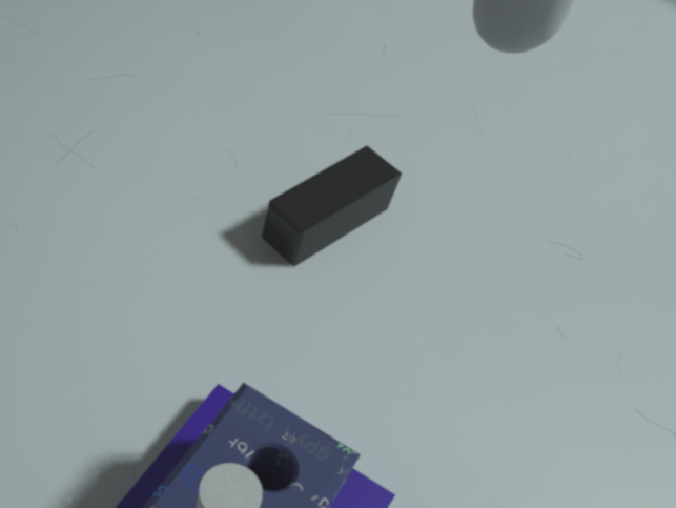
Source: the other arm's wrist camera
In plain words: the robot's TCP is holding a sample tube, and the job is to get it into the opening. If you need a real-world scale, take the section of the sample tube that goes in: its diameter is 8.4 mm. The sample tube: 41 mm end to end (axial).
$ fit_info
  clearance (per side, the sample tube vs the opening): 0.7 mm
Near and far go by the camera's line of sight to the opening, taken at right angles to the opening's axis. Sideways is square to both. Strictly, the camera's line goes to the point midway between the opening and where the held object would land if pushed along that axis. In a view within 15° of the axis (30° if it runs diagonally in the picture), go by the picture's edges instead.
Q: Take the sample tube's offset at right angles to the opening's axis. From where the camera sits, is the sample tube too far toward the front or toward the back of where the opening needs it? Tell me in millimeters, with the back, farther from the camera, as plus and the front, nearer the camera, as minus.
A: +6.9 mm
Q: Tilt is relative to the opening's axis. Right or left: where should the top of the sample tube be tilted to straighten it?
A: right
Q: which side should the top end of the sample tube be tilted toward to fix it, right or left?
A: right
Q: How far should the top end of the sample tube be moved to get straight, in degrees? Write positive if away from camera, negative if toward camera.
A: +7°
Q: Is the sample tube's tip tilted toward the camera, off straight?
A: No.
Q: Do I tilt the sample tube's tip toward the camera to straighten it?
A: Yes.
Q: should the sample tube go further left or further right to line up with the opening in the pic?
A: further left
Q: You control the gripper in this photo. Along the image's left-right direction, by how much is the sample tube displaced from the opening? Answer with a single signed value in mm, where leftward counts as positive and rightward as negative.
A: -6.9 mm
